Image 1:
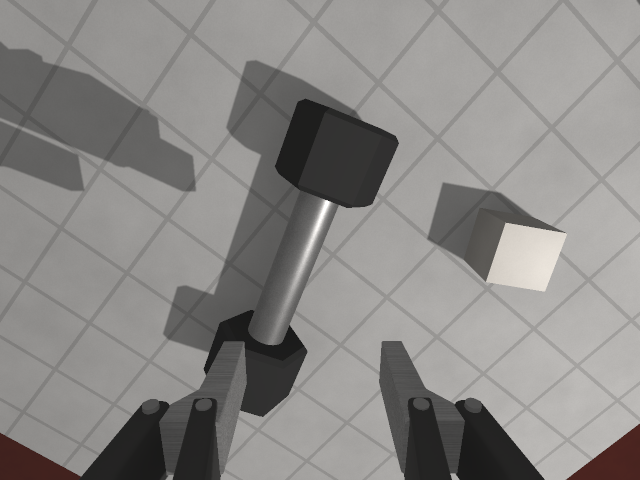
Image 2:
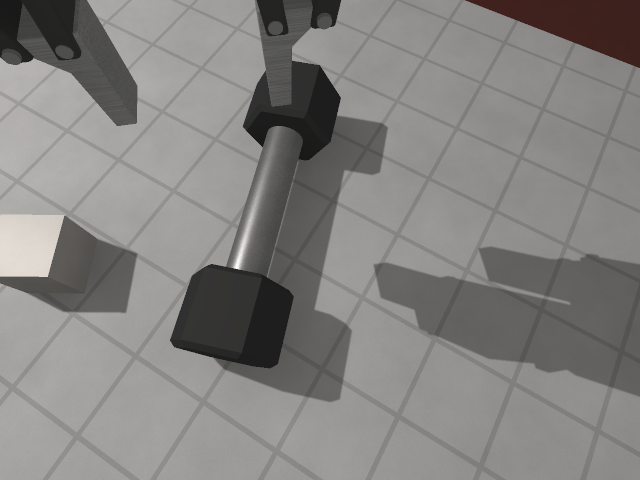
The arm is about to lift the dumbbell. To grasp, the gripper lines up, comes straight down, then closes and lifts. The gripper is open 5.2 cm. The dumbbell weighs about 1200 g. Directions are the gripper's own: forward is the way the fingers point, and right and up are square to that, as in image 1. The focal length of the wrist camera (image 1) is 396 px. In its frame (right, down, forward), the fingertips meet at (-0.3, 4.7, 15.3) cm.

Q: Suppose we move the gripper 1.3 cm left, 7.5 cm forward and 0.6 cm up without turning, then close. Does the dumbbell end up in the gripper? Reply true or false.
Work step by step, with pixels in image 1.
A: Open fingertips: (244, 273) and (336, 273)
Their height above the table: 4.6 cm
Way in: clear.
Between the pads: nothing. They close 0.8 cm short of it.
Answer: false

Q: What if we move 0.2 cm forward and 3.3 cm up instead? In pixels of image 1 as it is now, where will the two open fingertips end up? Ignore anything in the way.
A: (242, 281) and (384, 281)

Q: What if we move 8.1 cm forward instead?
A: (268, 279) and (358, 279)

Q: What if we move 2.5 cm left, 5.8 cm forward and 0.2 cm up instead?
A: (216, 292) and (316, 292)

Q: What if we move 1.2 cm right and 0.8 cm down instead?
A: (276, 379) and (408, 379)
